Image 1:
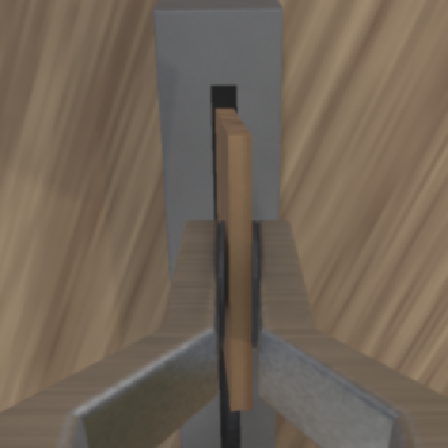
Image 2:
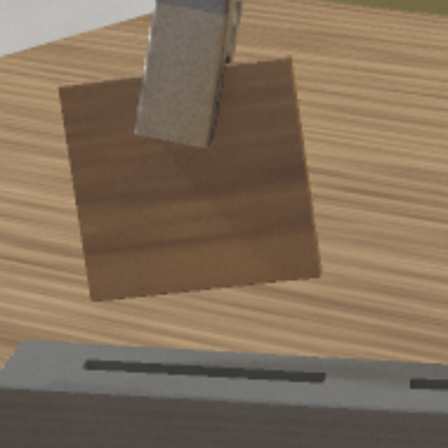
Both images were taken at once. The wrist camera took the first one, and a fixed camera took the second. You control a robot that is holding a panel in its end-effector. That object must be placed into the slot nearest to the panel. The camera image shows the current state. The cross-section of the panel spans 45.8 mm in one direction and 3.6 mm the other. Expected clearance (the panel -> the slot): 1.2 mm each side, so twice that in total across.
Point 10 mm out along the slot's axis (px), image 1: (225, 203)
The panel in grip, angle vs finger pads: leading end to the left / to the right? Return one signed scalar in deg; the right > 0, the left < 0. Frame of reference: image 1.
-4
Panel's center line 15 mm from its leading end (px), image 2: (195, 213)
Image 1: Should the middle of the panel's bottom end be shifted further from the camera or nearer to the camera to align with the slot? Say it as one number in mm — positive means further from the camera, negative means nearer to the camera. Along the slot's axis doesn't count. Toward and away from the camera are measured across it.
-0.3
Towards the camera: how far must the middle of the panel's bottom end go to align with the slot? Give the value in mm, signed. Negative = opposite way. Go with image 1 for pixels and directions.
0.3
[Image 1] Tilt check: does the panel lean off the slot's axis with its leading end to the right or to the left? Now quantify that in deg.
Left, 3 degrees
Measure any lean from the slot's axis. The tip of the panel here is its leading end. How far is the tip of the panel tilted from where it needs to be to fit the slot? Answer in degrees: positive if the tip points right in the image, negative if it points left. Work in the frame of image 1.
-3°
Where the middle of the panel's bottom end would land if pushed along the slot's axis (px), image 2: (205, 371)
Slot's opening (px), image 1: (225, 187)
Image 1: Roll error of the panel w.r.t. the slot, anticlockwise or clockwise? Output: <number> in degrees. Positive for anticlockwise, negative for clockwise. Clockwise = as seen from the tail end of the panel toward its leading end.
-1
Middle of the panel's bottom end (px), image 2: (206, 288)
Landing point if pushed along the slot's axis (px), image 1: (225, 188)
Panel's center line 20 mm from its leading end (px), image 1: (231, 242)
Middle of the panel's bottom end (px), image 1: (225, 217)
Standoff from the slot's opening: 17.1 mm
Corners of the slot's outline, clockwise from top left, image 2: (86, 359), (326, 373), (323, 383), (80, 369)
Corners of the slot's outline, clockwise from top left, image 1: (210, 85), (237, 84), (239, 276), (215, 276)
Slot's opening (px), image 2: (203, 371)
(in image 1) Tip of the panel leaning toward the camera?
No
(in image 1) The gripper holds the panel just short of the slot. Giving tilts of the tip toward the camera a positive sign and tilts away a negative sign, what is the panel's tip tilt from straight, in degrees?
-10°
